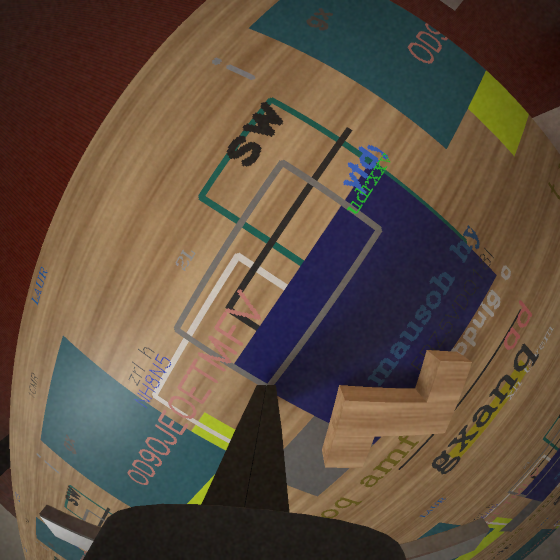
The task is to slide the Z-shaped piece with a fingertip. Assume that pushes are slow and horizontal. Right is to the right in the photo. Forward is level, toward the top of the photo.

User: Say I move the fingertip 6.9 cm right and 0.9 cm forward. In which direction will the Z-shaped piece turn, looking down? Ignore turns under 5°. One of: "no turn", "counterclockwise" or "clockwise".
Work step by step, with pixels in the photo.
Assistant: The push goes from (267, 397) to (391, 379).
In the photo, it goes mostly right.
The center of mass is at (396, 412). Projected to the push's height, it's at (393, 408).
The push's line passes above the center of mass.
Pushing right, above the center of mass, turns it clockwise.
Answer: clockwise
